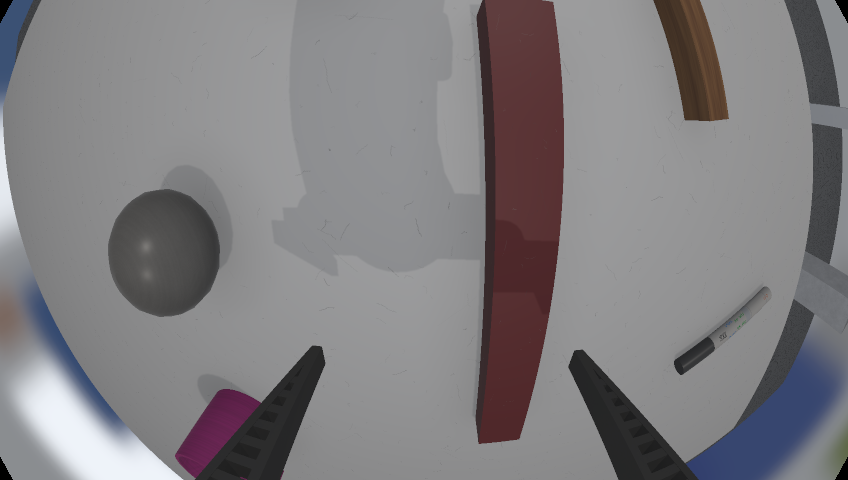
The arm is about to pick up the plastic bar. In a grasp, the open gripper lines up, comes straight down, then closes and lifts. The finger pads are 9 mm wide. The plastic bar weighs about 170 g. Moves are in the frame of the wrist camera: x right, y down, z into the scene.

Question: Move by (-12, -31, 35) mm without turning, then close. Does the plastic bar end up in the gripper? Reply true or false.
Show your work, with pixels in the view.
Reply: Open fingertips: (320, 268) and (522, 276)
Their height above the table: 13 mm
Way in: a finger hits the plastic bar at (526, 295).
Answer: false
